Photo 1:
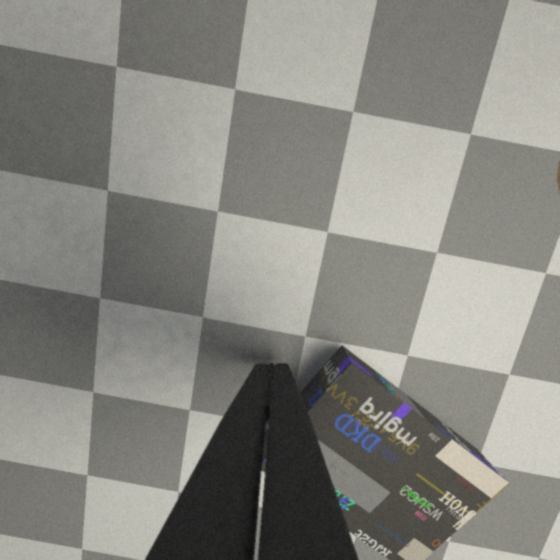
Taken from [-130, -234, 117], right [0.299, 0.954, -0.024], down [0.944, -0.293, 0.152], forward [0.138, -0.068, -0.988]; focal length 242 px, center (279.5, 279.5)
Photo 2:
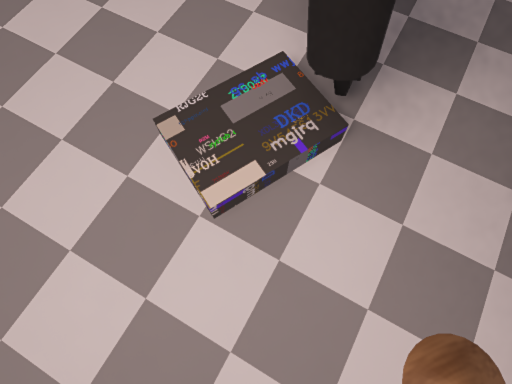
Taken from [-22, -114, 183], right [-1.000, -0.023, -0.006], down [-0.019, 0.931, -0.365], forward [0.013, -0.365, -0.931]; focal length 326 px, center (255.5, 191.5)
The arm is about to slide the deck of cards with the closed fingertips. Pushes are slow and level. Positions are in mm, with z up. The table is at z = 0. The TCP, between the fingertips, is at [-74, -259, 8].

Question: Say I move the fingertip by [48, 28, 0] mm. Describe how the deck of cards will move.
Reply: It slides along with almost no turn.
